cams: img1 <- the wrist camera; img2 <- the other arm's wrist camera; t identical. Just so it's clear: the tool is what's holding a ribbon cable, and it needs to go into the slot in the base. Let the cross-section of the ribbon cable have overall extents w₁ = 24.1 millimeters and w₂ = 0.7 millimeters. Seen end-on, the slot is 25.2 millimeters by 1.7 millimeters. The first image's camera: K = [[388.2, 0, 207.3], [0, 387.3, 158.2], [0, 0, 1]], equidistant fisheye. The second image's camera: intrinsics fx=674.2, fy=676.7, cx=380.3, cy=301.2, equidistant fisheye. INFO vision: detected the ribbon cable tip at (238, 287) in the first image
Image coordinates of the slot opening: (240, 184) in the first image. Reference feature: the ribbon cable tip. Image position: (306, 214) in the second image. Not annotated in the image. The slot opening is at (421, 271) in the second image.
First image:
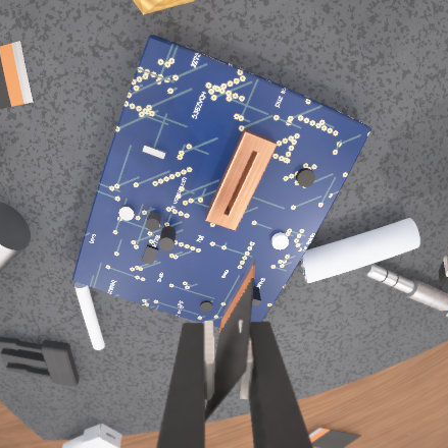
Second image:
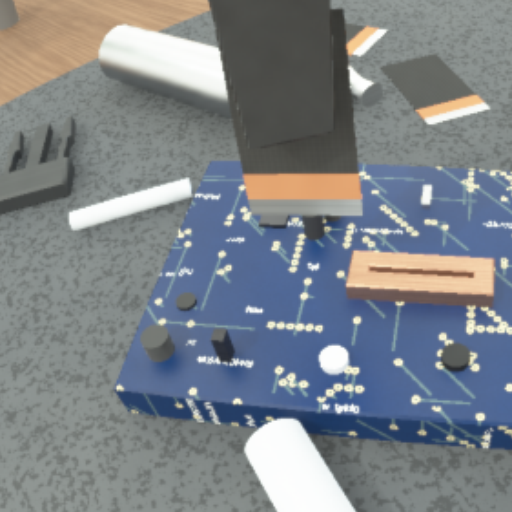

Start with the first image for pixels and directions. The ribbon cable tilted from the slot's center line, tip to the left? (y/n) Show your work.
Tip at (238, 287)
30 mm back along its center line: (229, 356)
If it were straight, that would be at (246, 358)
The difference has a component of 16.9 px to the left
At about 3.99 px/mm, that's 16.9 / 3.99 = 4.2 mm
Its tail end leans asin(4.2 / 30) = 8° that way, so its tip points to the right
Answer: no

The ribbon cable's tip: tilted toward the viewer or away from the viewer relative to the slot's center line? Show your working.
If it were straight, the ribbon cable would be seen about 39° from end-on
It's seen about 37° from end-on
Its tail end leans 39 - 37 = 2° toward the viewer, so its tip points away from the viewer
Answer: away

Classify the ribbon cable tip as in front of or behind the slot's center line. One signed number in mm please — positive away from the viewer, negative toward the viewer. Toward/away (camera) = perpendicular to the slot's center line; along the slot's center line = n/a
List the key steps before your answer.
The first image: tip at (238, 287), slot at (240, 184)
The second image: tip at (306, 214), slot at (421, 271)
Let g be the gap along the axis, d the offset away from the first image's camera, and s the offset to the right in the first image
s ≈ -5.6 mm
In the first image it looks 31.5 mm out along the axis: 0.4 g + 0.91 d + 0.05 s = 31.5
In the second image it looks 12.1 mm out along the axis: 0.67 g - 0.33 d - 0.66 s = 12.1
Solving: g = 24.5 mm, d = 24.2 mm
Answer: 24.2

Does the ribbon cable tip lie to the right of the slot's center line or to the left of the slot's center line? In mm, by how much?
5.6 mm left

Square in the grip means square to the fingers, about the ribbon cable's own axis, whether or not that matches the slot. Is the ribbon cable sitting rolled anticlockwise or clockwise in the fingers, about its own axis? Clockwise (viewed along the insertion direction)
clockwise
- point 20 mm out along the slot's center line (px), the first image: (246, 211)
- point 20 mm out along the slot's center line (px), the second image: (420, 209)
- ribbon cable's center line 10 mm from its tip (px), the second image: (299, 173)
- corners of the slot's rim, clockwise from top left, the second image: (369, 265), (473, 271), (473, 276), (368, 270)
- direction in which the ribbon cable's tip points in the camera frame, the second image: [0.06, 0.74, 0.67]
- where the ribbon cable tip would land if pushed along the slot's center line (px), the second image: (319, 289)
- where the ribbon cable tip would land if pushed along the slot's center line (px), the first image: (233, 246)

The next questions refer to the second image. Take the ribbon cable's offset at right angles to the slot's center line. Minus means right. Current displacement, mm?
24.5 mm

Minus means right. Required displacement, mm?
-24.5 mm
